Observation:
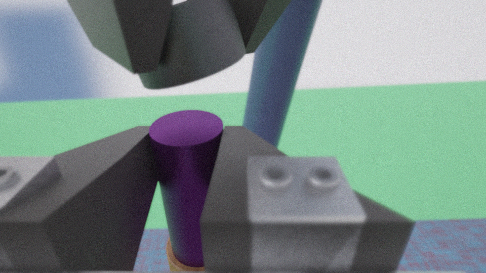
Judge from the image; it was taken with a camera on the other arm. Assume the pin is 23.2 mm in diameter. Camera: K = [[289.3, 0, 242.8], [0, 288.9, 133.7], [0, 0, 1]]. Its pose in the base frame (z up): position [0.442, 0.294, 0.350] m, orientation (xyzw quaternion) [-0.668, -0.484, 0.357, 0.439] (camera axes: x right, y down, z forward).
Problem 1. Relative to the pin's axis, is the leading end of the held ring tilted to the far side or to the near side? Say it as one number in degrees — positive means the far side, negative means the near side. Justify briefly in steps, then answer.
Leading end at (194, 67)
10 mm back along its center line: (182, 33)
If it were straight, that would be at (191, 32)
The difference has a component of 0.8 px to the far side
At about 0.78 px/mm, that's 0.8 / 0.78 = 1.0 mm
Its rear end leans asin(1.0 / 10) = 6° that way, so its leading end points to the near side
Final answer: -6
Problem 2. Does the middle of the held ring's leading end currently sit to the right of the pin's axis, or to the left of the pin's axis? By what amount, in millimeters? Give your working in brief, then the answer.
Leading end at (194, 67), pin at (186, 125)
Gap along the axis ≈ 17.4 mm
Pushed straight on, it lands at (199, 119)
Its miss has a component of 13.3 px right
Scale that way ≈ 3.15 px/mm
Offset = 13.3 / 3.15 = 4.2 mm
Final answer: 4.2 mm right
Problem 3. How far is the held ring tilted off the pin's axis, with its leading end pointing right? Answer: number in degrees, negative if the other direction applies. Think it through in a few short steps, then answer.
Leading end at (194, 67)
10 mm back along its center line: (182, 33)
If it were straight, that would be at (191, 32)
The difference has a component of 9.3 px left
At about 3.62 px/mm, that's 9.3 / 3.62 = 2.6 mm
Its rear end leans asin(2.6 / 10) = 15° that way, so its leading end points right
Final answer: +15
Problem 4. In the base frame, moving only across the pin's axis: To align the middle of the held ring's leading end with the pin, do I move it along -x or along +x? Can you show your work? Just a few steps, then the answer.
Move right ≈ -4.2 mm, along [0.09, 1.00, -0.02]
Move to the far side ≈ -3.6 mm, along [-0.98, 0.09, 0.18]
x: -4.2 × 0.09 + -3.6 × -0.98 = 3.2 mm
Final answer: +x
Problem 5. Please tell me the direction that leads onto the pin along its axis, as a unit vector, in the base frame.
[-0.18, 0.00, -0.98]
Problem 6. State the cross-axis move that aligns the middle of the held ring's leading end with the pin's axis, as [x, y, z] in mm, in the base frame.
[3.2, -4.5, -0.6]
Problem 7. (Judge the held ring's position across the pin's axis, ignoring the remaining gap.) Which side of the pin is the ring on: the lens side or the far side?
the far side
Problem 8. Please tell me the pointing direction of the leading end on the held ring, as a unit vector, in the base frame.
[-0.06, 0.25, -0.97]
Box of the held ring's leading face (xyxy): [143, 49, 245, 90]
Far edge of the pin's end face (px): (185, 109)
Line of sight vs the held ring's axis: 78 degrees
